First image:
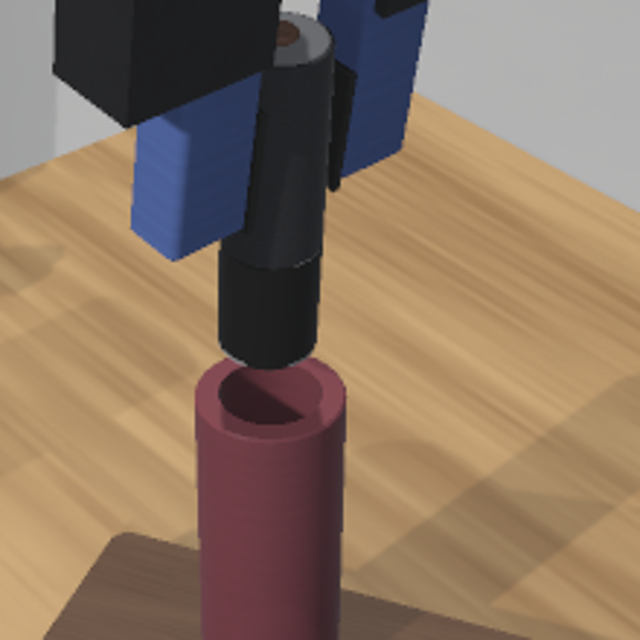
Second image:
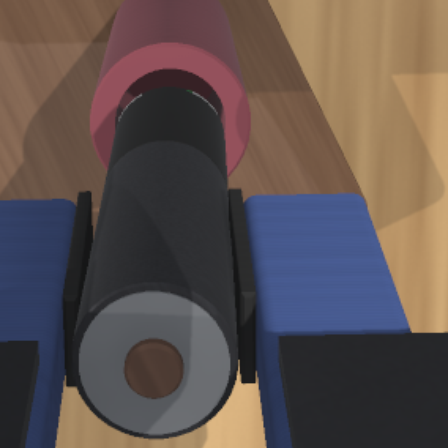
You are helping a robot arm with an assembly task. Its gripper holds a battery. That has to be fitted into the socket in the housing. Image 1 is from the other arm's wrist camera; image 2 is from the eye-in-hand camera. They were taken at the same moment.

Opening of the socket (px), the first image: (270, 392)
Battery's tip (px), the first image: (267, 339)
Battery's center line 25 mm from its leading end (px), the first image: (272, 198)
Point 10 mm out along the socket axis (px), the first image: (270, 337)
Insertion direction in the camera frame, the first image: [-0.03, 0.81, 0.59]
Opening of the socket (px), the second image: (170, 123)
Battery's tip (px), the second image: (169, 138)
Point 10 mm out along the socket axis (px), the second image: (170, 146)
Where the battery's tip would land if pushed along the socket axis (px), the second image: (170, 118)
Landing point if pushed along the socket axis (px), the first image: (267, 390)

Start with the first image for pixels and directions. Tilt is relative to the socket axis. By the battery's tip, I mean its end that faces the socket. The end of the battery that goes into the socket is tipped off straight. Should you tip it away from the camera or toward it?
toward

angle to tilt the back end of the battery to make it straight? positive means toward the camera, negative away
-3.9°

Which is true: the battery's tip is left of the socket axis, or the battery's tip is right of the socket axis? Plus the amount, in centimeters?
0.1 cm left

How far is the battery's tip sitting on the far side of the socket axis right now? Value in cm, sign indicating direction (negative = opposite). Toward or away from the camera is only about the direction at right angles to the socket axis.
0.1

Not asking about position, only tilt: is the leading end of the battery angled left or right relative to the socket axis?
Left
